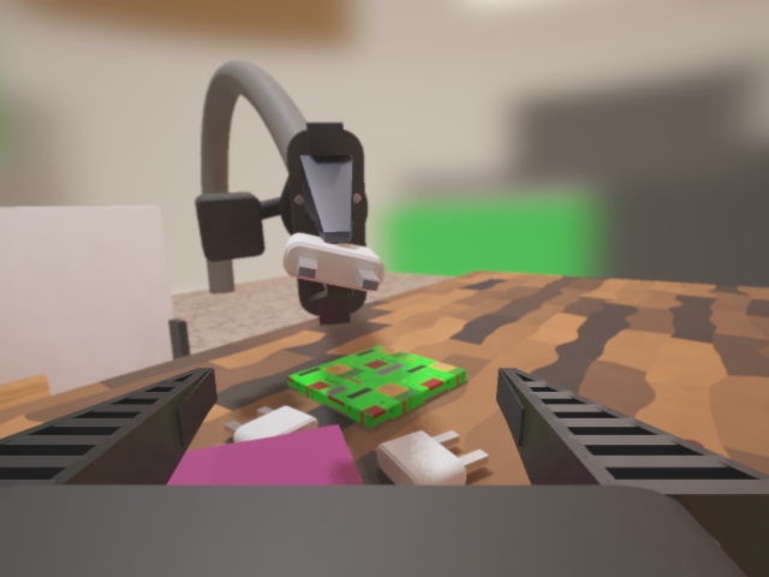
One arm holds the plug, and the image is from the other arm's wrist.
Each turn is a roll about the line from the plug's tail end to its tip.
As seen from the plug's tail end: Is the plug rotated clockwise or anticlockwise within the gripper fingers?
Anticlockwise

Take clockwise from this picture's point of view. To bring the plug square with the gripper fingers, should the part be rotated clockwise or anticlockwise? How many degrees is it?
Anticlockwise, 15°

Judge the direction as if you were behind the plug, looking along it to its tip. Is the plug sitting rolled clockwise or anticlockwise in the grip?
Anticlockwise

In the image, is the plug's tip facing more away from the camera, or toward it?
Toward

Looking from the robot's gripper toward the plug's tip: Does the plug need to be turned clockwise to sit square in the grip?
Yes
